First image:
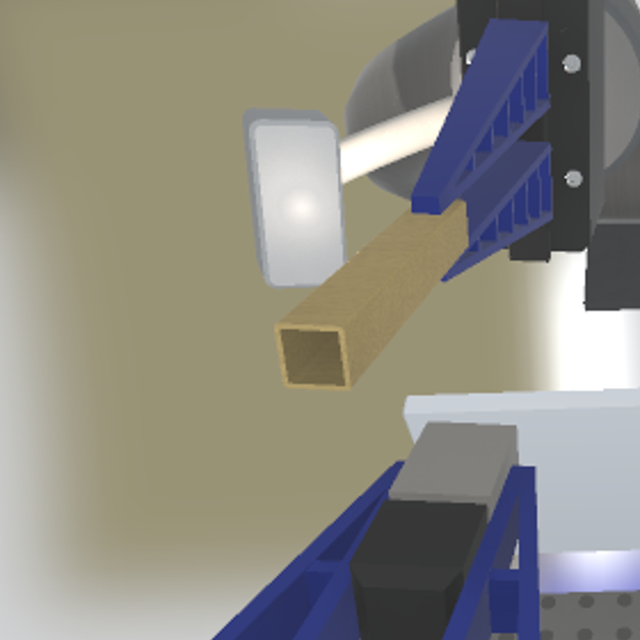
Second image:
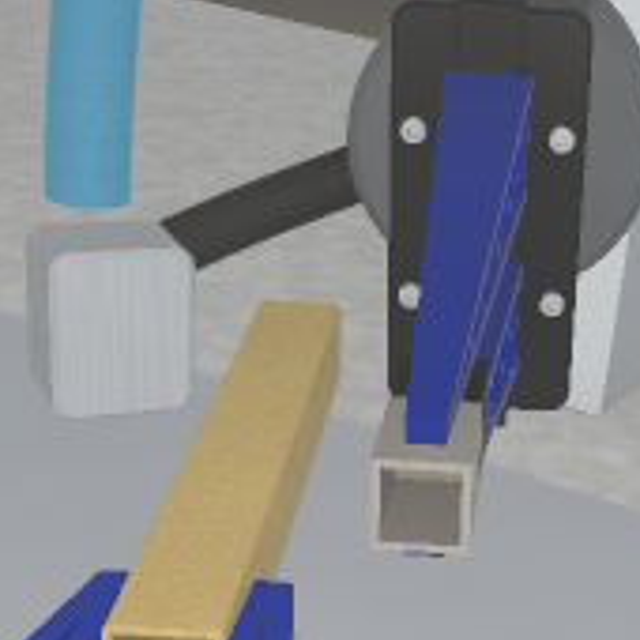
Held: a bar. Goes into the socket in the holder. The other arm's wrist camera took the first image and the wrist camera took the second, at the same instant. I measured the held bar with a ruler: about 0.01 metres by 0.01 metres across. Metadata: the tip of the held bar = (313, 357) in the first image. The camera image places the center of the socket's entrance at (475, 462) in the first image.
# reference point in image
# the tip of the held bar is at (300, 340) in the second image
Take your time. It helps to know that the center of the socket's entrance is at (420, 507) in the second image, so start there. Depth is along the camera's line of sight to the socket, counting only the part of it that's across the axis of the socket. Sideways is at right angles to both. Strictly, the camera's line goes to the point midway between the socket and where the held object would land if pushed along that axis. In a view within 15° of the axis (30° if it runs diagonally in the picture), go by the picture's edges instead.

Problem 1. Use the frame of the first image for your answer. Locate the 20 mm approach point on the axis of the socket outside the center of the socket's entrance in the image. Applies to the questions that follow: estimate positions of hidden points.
(499, 406)
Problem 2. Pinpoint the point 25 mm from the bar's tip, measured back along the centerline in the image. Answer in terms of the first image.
(366, 302)
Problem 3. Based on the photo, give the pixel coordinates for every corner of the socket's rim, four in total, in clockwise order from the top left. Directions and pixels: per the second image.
(379, 467), (462, 472), (460, 546), (379, 541)
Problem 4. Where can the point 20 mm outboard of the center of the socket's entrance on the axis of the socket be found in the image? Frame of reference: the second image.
(404, 580)
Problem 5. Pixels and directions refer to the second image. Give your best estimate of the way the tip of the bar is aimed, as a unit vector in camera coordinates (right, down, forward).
[0.01, -0.48, 0.88]
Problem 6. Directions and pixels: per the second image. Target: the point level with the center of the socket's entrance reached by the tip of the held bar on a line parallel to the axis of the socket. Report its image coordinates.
(302, 336)
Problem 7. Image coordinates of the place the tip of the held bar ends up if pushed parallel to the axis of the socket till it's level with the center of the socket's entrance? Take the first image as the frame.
(309, 361)
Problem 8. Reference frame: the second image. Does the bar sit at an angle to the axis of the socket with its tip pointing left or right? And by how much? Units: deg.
1° left
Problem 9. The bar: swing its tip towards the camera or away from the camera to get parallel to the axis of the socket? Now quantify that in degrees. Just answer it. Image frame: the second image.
0°
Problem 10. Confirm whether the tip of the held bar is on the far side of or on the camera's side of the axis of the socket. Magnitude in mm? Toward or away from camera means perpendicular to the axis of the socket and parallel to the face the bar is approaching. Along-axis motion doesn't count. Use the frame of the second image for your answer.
17.6 mm to the camera's side
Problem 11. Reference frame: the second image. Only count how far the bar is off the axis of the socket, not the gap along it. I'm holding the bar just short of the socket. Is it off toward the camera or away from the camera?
It's off toward the camera.
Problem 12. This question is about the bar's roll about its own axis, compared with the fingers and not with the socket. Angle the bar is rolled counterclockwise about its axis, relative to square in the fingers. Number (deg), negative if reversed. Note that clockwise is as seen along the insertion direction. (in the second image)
0
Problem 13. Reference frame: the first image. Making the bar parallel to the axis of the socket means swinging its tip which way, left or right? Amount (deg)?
1° right
